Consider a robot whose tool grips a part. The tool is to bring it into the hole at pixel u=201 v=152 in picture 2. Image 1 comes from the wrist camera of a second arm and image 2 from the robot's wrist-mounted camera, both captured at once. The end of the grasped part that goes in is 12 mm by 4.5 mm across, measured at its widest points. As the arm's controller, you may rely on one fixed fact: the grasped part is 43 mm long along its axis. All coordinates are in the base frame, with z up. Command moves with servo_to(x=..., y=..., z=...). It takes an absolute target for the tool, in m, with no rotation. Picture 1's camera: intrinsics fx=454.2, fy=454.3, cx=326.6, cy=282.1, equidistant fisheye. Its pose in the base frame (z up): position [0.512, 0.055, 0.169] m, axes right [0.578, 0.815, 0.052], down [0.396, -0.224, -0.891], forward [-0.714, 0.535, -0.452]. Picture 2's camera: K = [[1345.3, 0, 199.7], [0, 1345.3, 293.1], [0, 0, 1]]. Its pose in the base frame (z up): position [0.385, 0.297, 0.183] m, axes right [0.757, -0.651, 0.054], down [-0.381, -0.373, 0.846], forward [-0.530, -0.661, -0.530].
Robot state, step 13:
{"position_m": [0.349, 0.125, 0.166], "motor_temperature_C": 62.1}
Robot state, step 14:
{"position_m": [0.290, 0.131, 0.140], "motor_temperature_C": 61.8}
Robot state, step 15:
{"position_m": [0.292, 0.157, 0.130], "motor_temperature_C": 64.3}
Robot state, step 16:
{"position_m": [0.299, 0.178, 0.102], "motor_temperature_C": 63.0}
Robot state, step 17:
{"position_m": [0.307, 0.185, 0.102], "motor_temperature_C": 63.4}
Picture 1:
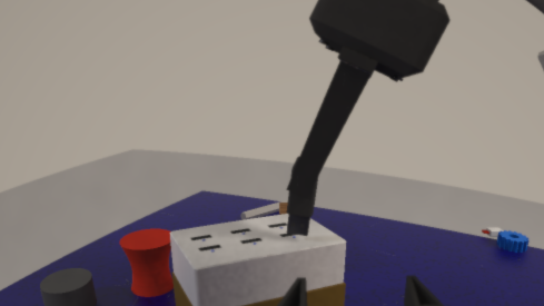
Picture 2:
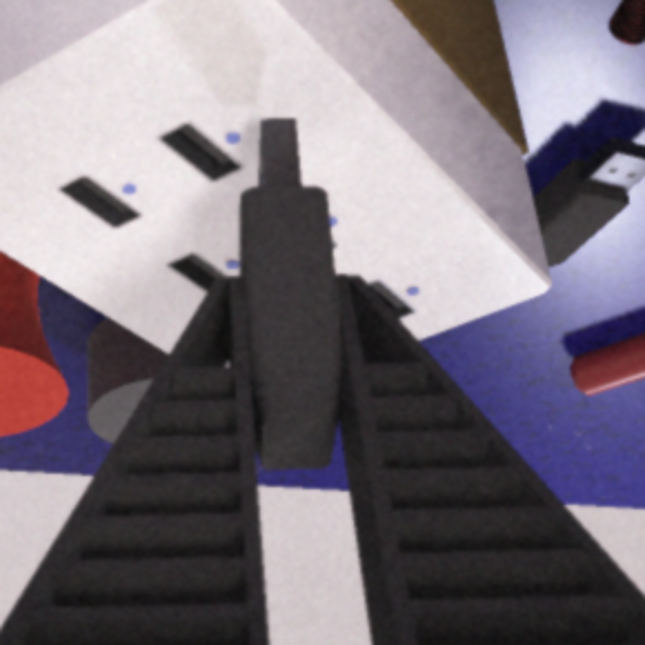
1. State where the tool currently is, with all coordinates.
[0.307, 0.185, 0.102]
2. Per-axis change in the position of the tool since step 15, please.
[0.015, 0.028, -0.028]
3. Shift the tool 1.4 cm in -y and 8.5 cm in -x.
servo_to(x=0.222, y=0.171, z=0.102)
